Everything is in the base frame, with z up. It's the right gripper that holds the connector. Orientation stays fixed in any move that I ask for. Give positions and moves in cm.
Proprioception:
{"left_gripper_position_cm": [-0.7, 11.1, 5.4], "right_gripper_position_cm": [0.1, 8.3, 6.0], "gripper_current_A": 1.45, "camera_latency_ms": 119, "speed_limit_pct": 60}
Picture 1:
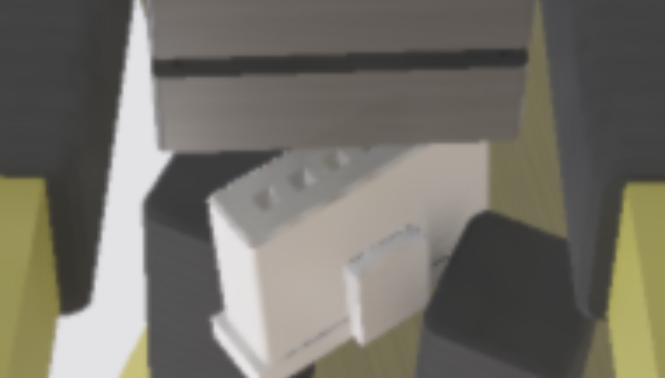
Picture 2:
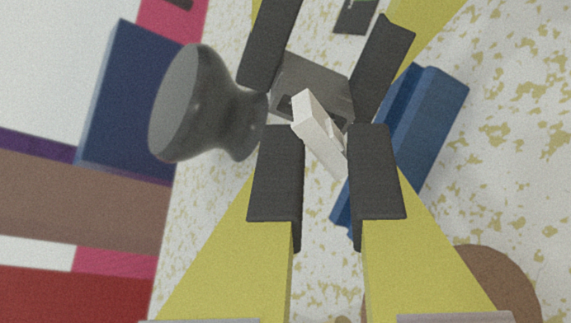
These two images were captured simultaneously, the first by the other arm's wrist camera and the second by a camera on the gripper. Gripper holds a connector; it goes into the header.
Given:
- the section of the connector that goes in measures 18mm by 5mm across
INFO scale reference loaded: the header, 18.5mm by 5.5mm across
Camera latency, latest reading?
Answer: 119 ms
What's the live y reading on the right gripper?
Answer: 8.3 cm
